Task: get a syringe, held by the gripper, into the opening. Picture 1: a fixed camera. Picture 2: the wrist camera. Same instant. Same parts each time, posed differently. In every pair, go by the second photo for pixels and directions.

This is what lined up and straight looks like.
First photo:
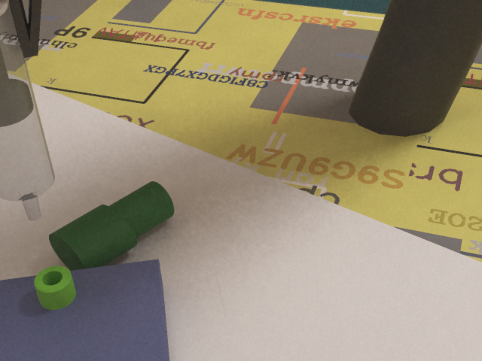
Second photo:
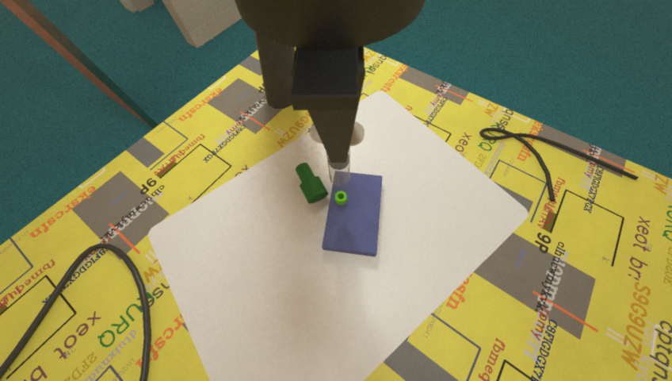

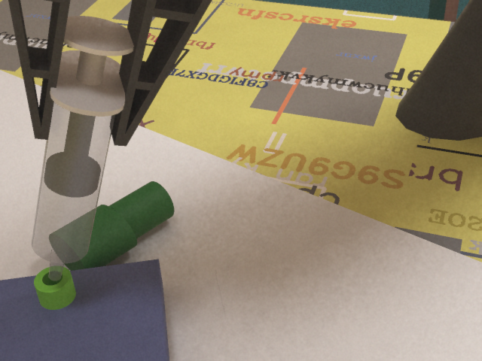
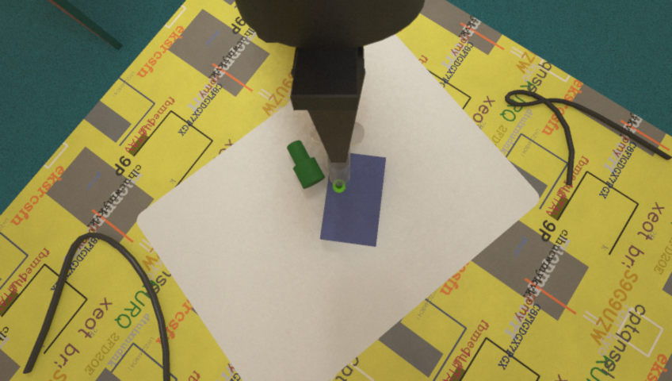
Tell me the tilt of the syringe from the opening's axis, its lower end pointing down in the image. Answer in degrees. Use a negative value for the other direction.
19
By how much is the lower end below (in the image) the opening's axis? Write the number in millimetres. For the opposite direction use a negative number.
-1
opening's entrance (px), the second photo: (339, 185)
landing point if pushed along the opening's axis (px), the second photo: (340, 184)

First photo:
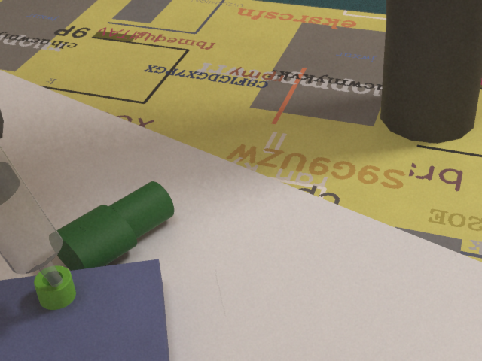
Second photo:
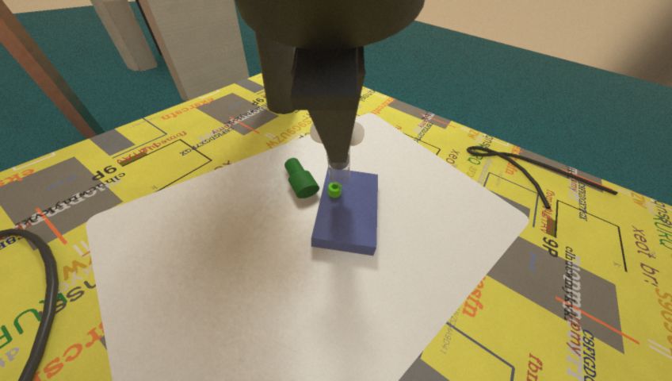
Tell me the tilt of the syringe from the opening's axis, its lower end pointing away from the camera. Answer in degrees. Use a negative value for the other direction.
16
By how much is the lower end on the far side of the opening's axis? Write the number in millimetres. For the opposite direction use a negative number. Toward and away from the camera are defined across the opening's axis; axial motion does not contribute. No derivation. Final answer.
2
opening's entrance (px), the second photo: (334, 186)
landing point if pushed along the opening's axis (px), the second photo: (339, 185)

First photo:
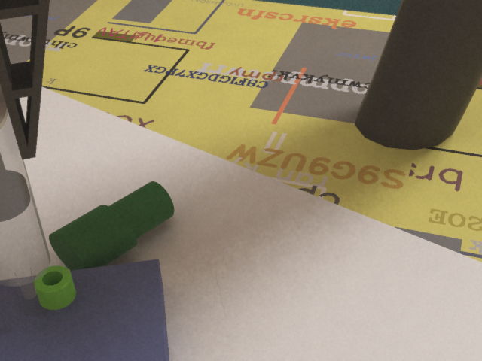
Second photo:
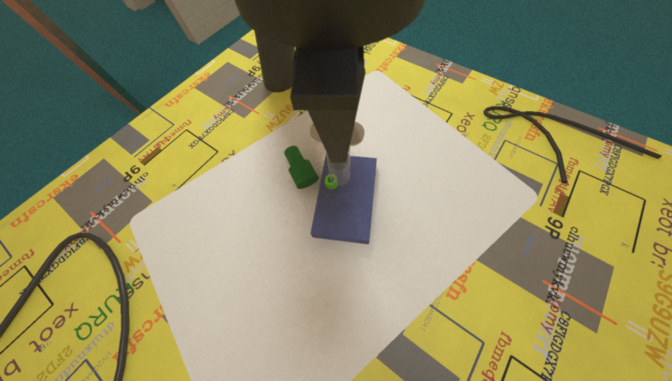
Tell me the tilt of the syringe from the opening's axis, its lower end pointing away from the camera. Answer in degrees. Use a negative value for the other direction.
0
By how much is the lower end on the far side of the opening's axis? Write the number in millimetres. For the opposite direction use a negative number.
-9
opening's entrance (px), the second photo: (331, 179)
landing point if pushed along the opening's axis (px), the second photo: (340, 185)
